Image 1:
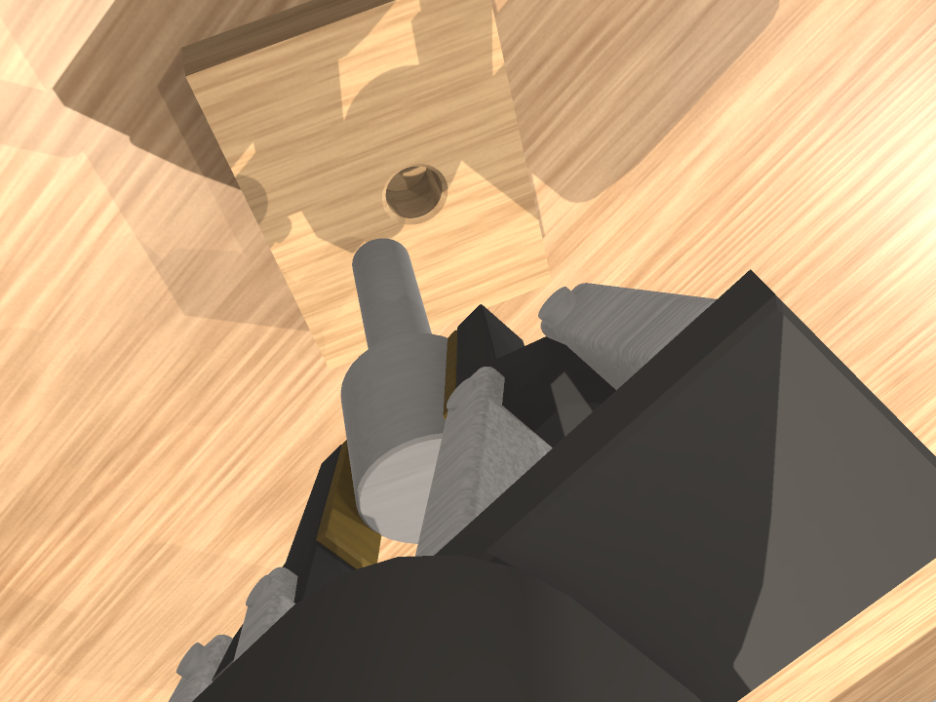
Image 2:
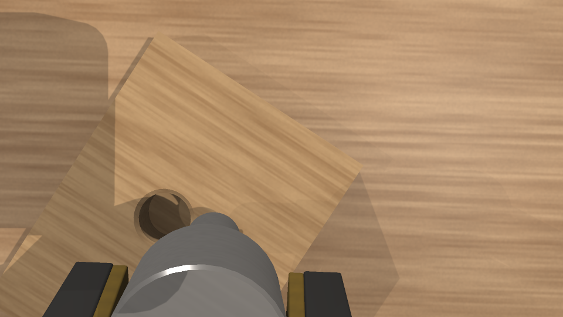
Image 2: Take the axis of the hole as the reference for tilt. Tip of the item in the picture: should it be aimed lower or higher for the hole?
lower

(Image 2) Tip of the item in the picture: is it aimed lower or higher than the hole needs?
higher

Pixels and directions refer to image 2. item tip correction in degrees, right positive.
3

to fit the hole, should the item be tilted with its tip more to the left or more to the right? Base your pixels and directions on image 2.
right

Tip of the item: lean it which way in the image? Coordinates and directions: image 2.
Right

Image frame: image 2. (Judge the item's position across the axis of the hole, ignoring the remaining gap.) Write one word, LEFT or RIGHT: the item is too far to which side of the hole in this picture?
RIGHT

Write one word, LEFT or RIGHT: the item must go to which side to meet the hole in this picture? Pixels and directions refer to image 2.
LEFT

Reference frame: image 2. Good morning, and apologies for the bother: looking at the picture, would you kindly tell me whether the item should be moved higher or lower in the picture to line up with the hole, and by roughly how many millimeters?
Higher, by 2.5 mm

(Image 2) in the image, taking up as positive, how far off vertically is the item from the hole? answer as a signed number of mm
-2.5 mm

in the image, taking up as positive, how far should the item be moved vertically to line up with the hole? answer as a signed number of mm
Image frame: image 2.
+2.5 mm
